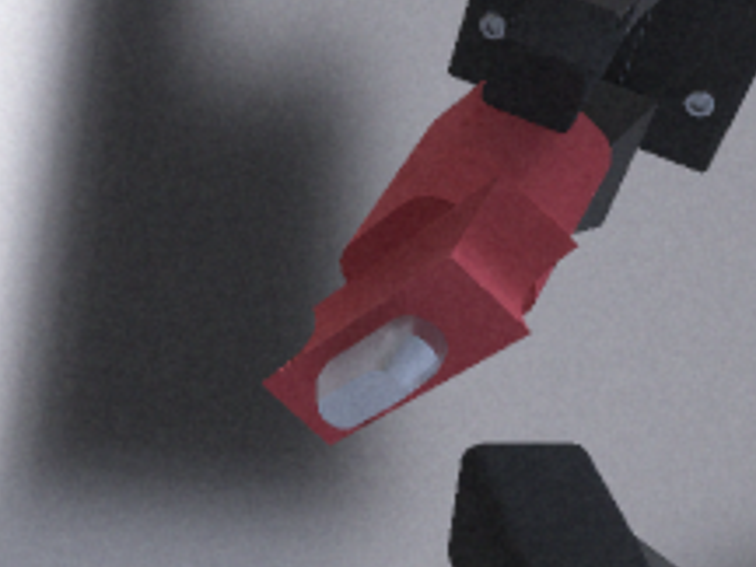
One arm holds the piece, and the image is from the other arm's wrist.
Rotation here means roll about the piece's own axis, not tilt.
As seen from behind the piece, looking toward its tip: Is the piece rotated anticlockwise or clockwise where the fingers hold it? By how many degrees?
28 degrees anticlockwise
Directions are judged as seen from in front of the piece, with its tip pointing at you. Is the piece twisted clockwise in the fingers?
Yes
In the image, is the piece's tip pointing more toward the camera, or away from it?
Toward
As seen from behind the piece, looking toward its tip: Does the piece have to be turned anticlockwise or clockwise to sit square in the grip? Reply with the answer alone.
Clockwise
